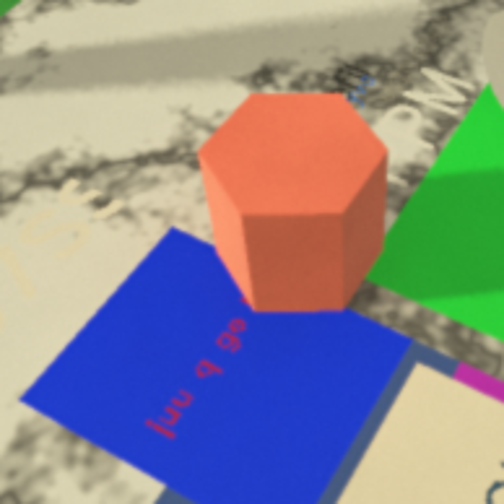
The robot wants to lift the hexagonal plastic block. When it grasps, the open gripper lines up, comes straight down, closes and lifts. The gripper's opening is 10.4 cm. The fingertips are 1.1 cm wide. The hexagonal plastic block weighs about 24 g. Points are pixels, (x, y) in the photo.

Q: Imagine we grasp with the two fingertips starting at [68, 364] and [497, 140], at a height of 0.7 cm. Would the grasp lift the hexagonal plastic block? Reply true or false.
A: true
